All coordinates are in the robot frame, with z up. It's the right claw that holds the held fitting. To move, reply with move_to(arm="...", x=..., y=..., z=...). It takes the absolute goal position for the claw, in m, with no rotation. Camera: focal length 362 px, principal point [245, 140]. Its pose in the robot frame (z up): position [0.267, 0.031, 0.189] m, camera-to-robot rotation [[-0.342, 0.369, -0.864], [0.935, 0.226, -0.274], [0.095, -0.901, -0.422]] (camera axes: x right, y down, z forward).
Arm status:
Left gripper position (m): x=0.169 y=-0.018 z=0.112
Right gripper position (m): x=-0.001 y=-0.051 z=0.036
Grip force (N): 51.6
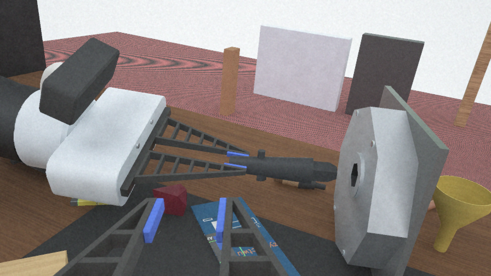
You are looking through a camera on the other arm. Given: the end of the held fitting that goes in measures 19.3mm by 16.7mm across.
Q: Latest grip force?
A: 51.6 N

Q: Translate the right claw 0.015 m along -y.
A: move_to(arm="right", x=-0.001, y=-0.066, z=0.036)
